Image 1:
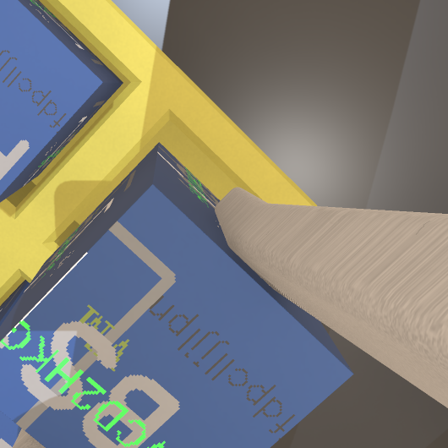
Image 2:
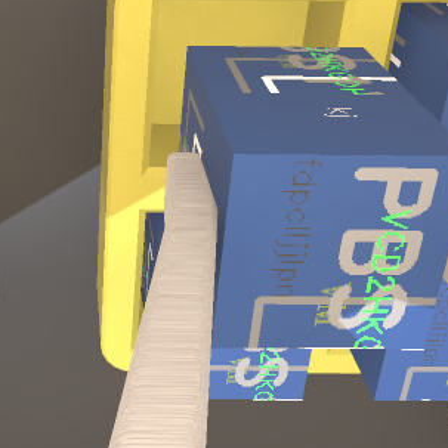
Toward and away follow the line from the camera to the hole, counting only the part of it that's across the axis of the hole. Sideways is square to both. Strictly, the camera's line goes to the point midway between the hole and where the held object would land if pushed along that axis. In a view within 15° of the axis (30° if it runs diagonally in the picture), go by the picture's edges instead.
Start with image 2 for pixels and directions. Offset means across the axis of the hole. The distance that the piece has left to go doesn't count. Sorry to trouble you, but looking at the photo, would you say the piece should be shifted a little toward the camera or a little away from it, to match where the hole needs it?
toward
